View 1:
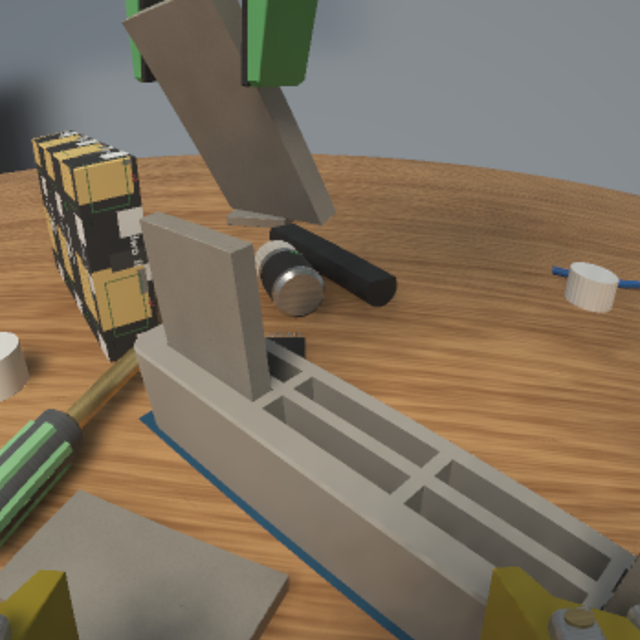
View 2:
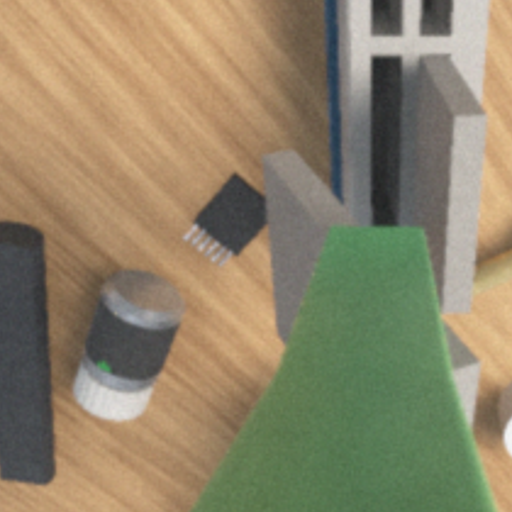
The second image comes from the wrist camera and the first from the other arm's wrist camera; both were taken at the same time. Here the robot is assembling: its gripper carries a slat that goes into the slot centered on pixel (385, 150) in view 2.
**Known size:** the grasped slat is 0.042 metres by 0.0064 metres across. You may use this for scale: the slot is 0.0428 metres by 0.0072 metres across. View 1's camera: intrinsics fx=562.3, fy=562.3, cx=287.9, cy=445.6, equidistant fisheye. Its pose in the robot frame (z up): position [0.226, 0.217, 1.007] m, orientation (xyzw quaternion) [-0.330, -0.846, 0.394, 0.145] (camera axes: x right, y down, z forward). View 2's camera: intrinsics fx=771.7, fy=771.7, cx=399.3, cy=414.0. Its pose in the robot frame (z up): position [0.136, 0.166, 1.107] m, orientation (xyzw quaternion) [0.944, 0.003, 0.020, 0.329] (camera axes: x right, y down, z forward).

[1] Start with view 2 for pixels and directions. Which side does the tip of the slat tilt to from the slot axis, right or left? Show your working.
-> Tip at [284, 248]
10 mm back along its center line: [301, 272]
If it were straight, that would be at [284, 270]
The difference has a component of 16.4 px right
At about 5.01 px/mm, that's 16.4 / 5.01 = 3.3 mm
Its back end leans asin(3.3 / 10) = 19° that way, so its tip points left
=> Left
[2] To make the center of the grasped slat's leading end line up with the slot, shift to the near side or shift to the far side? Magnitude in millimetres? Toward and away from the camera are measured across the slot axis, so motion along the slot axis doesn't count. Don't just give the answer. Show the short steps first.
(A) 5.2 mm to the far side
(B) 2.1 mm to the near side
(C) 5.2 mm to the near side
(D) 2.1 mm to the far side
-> View 2: tip at [284, 248], slot at [385, 150]
View 1: tip at [279, 210], slot at [244, 348]
Let g be the gap along the axis, d the offset away from view 2's camera, and s the offset to the right in view 2
s ≈ -25.8 mm
In view 2 it looks 12.0 mm out along the axis: 0.35 g + 0.92 d + 0.18 s = 12.0
In view 1 it looks 39.9 mm out along the axis: 0.84 g + 0.42 d - 0.36 s = 39.9
Solving: g = 33.8 mm, d = 5.2 mm
=> C
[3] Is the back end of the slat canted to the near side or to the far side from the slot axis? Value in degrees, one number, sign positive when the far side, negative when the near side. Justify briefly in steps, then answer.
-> Tip at [284, 248]
10 mm back along its center line: [301, 272]
If it were straight, that would be at [284, 270]
The difference has a component of 5.7 px to the far side
At about 4.53 px/mm, that's 5.7 / 4.53 = 1.3 mm
Its back end leans asin(1.3 / 10) = 7° that way, so its tip points to the near side
=> 7
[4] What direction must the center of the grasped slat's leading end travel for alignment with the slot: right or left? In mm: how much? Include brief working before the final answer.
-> Tip at [284, 248], slot at [385, 150]
Gap along the axis ≈ 34.2 mm
Pushed straight in, it lands at [283, 185]
Its miss has a component of 106.6 px left
Scale that way ≈ 4.13 px/mm
Offset = 106.6 / 4.13 = 25.8 mm
=> Right, 25.8 mm
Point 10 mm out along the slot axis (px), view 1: [240, 319]
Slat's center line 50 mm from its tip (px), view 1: [203, 64]
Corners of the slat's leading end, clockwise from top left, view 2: [261, 154], [293, 149], [302, 325], [276, 332]
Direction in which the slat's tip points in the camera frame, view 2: [-0.45, -0.63, 0.64]
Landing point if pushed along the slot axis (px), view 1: [288, 307]
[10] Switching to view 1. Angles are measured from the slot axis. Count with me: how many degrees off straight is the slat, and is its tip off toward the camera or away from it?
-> 8 degrees, away from the camera.
